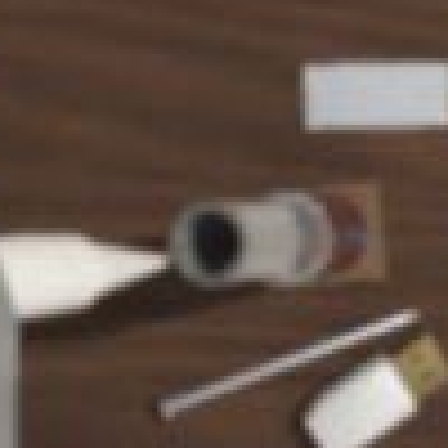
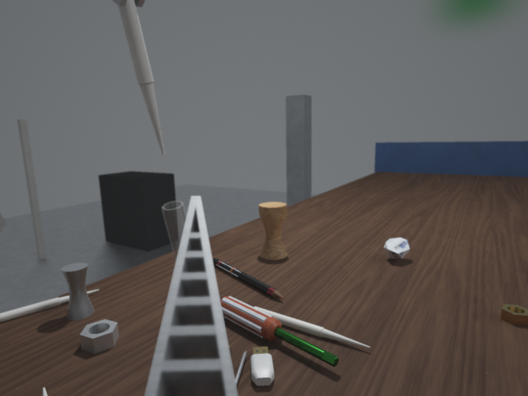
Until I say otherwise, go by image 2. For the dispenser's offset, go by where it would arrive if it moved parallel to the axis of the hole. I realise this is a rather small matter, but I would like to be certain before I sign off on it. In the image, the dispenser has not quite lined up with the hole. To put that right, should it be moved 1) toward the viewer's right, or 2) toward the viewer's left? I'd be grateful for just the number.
2
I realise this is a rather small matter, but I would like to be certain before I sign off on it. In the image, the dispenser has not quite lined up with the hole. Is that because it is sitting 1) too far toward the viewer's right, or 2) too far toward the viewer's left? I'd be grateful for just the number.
1
